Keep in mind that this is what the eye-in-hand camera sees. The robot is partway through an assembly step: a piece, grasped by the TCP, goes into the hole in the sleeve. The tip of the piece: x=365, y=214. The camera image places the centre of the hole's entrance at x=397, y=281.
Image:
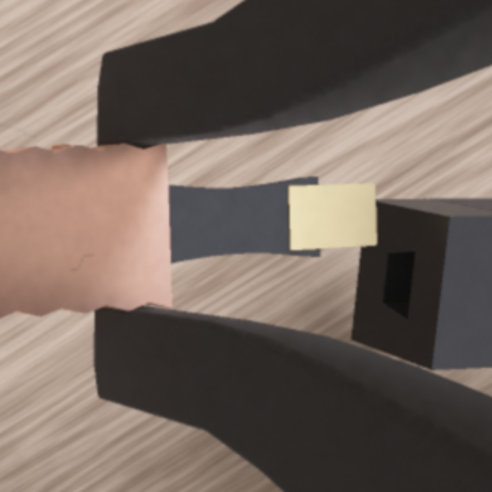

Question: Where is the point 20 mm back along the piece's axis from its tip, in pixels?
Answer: x=160, y=224
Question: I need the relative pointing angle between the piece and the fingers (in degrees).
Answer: 87
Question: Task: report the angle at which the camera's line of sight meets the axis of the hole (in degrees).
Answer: 50
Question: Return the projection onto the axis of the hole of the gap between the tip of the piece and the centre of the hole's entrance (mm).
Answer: 4
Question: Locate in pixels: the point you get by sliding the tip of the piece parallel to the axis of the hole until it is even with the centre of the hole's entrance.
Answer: x=408, y=213
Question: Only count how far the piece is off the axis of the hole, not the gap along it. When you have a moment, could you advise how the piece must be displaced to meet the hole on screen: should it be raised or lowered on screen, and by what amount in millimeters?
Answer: Lowered, 6 mm
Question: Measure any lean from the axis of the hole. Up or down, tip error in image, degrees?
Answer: Up 2°
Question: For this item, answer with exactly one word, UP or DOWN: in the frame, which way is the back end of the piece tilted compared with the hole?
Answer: DOWN
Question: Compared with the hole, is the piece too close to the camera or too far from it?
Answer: Too close
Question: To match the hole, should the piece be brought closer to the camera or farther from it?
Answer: Farther
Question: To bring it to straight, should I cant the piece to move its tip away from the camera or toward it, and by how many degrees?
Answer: Tip toward the camera, 2°
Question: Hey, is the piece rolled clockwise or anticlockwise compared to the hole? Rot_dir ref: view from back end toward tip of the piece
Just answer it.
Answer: Anticlockwise
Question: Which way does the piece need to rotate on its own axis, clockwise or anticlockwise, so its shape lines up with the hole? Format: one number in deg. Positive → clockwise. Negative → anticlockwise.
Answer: 9
